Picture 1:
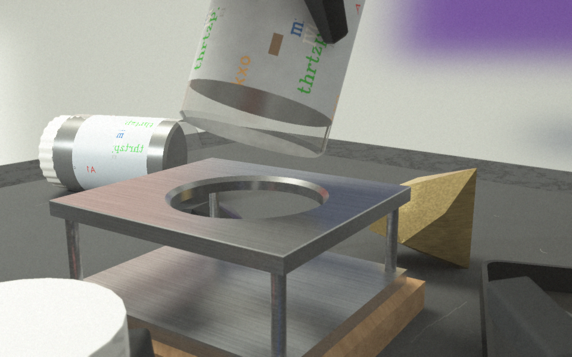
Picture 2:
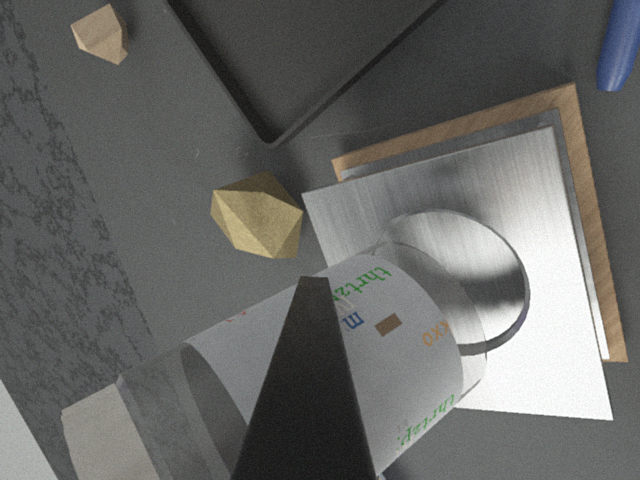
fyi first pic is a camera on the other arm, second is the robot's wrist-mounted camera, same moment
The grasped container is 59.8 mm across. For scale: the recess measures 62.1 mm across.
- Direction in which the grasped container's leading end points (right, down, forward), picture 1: [-0.26, 0.96, -0.07]
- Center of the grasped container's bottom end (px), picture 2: (415, 316)
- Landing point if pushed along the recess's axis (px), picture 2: (433, 286)

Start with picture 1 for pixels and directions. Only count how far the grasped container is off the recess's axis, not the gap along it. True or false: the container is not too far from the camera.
False
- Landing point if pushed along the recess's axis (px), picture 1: (251, 193)

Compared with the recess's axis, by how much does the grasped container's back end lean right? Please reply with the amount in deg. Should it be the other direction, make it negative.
+16

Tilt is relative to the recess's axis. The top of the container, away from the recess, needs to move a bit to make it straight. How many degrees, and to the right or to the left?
16° to the left
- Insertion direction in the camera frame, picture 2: [0.49, -0.39, 0.78]

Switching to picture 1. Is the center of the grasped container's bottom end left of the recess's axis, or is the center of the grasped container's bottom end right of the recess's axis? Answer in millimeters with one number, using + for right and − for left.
+1.7

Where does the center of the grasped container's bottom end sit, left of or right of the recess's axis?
Right
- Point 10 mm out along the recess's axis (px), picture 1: (247, 170)
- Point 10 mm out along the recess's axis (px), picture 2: (432, 299)
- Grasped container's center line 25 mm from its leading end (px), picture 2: (365, 350)

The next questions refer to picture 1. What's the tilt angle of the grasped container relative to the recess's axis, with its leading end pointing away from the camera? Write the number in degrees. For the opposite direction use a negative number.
-17

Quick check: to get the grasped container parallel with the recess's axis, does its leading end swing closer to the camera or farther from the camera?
Farther
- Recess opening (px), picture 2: (439, 286)
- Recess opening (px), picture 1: (247, 194)
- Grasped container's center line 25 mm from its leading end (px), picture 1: (267, 79)
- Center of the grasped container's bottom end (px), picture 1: (250, 138)
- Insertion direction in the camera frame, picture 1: [0.00, 0.97, 0.23]

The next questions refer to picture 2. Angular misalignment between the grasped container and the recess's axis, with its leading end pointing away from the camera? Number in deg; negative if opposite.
-13

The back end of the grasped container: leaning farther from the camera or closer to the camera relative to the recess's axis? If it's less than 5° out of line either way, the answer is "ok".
Farther
